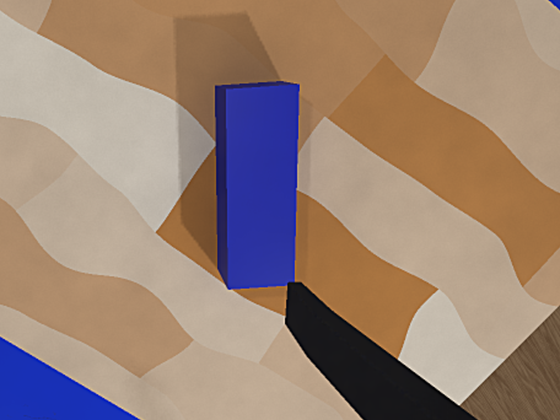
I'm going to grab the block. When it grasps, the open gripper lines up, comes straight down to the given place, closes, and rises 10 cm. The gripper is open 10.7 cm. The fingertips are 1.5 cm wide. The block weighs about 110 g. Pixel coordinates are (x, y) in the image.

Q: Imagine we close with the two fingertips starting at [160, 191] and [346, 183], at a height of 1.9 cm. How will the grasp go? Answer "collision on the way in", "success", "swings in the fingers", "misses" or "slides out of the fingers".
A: success
